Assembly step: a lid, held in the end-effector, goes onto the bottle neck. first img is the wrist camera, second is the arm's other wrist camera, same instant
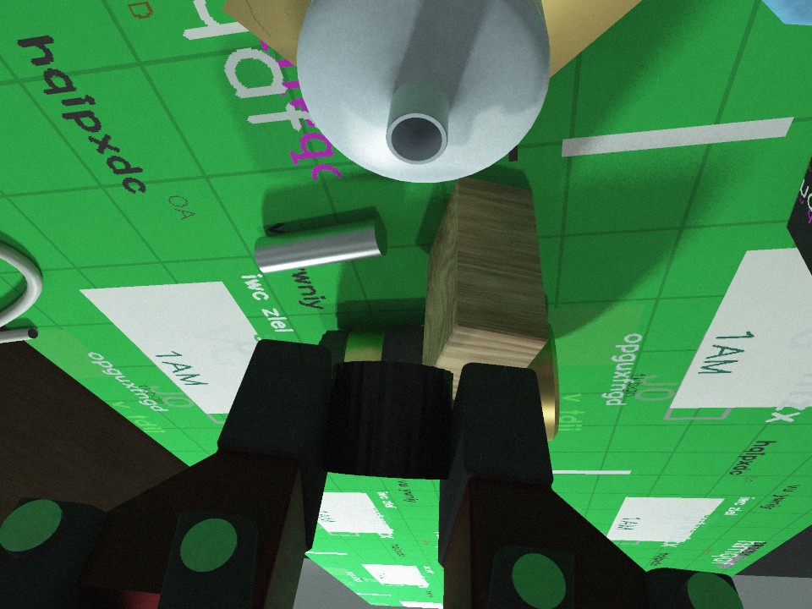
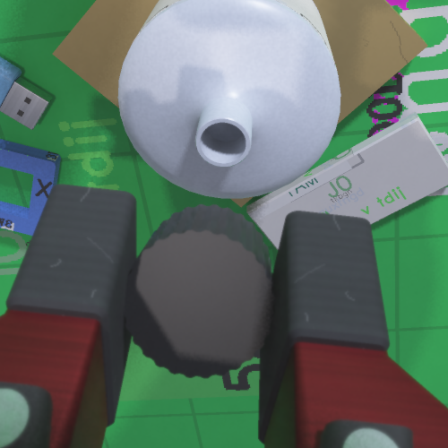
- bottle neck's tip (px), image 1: (416, 140)
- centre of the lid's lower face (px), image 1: (393, 371)
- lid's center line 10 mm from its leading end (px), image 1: (387, 445)
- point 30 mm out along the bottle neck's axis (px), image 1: (405, 261)
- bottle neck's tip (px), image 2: (223, 143)
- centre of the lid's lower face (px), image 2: (207, 266)
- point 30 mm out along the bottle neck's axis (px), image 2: (211, 230)
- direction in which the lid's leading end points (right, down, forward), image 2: [0.05, -0.10, 0.99]
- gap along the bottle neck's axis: 45.6 mm
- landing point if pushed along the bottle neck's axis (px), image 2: (226, 119)
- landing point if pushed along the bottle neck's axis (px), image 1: (412, 164)
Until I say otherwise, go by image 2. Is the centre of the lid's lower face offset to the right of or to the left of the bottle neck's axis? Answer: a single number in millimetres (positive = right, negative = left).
0.1
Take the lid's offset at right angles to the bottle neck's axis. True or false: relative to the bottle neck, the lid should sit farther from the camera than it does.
True
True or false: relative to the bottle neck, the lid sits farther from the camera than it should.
False
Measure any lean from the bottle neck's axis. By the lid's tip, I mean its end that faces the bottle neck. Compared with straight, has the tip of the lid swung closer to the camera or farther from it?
farther
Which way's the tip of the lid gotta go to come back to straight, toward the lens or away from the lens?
Toward
